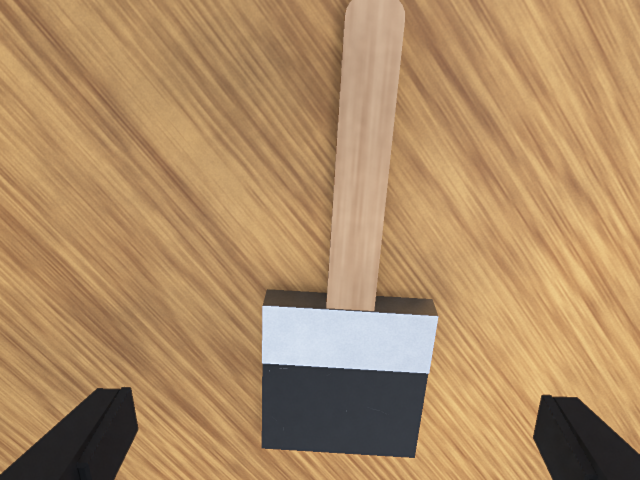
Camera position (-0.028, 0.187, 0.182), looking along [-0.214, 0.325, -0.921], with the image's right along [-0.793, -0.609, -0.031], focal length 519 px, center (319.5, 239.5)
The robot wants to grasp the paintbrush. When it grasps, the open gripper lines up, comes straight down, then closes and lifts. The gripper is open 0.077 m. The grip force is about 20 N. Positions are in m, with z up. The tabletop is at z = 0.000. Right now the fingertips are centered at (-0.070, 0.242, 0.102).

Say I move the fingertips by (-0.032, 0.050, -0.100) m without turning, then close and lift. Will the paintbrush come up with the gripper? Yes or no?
No

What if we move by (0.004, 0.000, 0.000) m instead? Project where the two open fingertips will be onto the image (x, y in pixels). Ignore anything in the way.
(119, 398) and (522, 405)

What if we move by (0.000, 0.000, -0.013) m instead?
(156, 367) and (514, 373)

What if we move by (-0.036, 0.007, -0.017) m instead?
(276, 453) and (597, 460)

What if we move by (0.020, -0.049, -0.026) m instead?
(216, 116) and (603, 117)

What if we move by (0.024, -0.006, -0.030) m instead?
(106, 251) and (437, 255)
